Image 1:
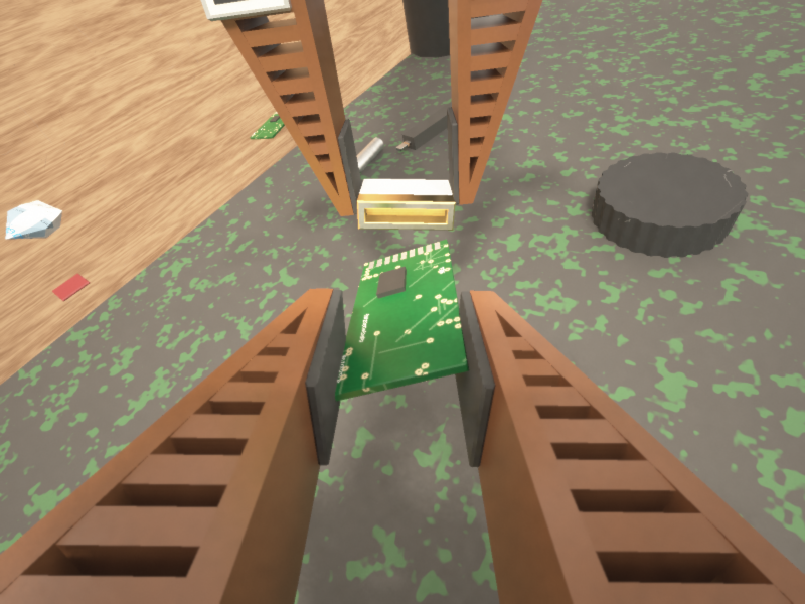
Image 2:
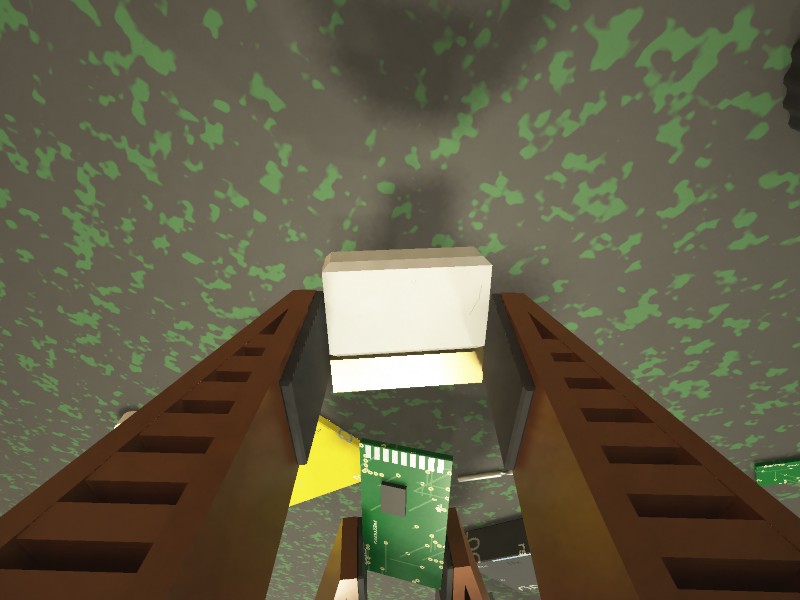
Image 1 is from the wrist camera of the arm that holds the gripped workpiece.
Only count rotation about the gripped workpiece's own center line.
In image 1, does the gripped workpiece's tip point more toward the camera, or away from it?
Away

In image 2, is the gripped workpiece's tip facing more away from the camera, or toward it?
Toward

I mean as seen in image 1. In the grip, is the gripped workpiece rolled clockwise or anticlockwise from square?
Anticlockwise

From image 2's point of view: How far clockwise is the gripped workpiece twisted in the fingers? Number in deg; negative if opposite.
20

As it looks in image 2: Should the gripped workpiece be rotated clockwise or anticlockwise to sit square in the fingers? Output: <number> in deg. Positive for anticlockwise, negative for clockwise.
20

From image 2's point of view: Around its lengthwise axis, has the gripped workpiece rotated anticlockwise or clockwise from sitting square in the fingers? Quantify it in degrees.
Clockwise, 20°
